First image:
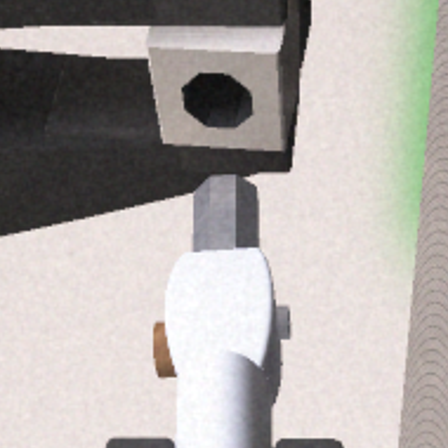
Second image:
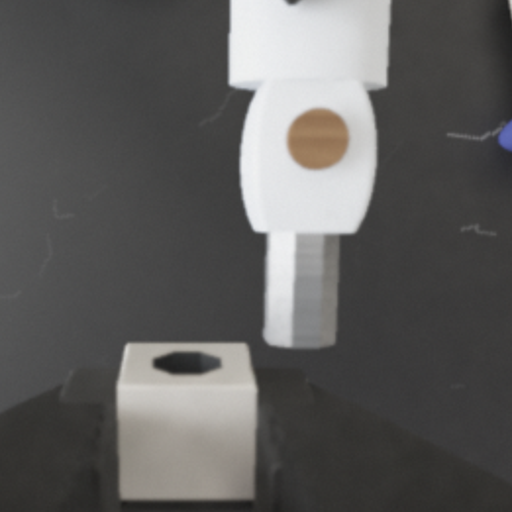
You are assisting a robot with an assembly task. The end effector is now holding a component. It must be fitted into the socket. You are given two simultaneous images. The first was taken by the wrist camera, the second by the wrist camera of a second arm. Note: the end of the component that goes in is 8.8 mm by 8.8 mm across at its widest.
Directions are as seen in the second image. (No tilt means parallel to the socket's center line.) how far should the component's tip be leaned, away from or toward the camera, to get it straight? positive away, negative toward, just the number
+9.7°

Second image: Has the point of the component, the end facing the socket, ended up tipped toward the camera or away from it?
Toward the camera

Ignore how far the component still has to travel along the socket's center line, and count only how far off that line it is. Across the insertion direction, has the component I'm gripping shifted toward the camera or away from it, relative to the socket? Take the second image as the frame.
It has shifted away from the camera.

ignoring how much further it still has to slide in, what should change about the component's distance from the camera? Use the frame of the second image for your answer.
make it closer

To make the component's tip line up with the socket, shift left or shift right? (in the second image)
left

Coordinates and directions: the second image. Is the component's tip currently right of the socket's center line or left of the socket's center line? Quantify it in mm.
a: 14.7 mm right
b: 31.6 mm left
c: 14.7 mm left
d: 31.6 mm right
a

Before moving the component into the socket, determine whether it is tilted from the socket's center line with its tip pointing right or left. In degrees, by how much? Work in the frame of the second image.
left, 0.1 degrees
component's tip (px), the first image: x=227, y=196
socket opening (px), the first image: x=217, y=101
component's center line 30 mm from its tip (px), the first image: x=225, y=374
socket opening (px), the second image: x=186, y=362
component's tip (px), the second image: x=299, y=342
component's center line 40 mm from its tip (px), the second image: x=309, y=25
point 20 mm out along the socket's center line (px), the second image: x=186, y=212
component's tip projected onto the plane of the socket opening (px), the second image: x=298, y=361
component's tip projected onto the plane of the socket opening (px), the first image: x=230, y=182
